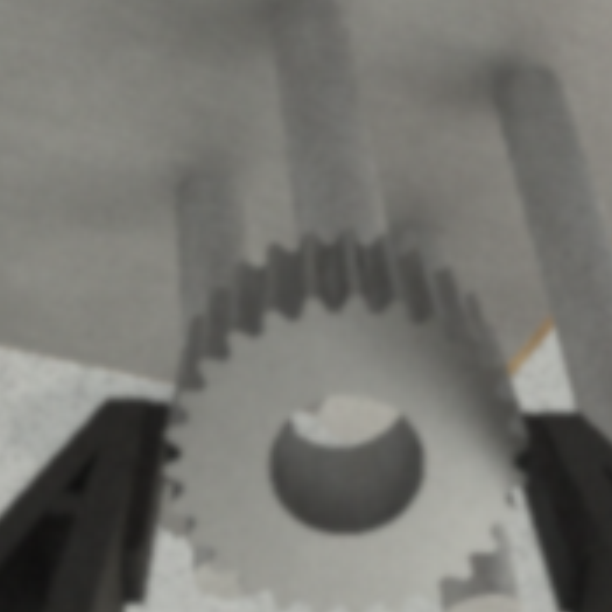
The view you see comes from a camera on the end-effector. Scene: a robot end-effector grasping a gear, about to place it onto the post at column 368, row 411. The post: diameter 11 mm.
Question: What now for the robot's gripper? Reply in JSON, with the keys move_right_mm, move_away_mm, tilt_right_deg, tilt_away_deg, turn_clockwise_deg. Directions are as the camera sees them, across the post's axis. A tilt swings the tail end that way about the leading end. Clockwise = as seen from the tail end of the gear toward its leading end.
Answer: {"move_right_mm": 2.4, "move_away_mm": 23.0, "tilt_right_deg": 1, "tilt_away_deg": 29, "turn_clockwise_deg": 0}
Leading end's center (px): (340,383)
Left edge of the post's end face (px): (318,418)
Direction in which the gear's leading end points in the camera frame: [0.02, -0.34, 0.94]
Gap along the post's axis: 1.3 cm
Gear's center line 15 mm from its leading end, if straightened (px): (358,520)
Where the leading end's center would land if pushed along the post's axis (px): (325,276)
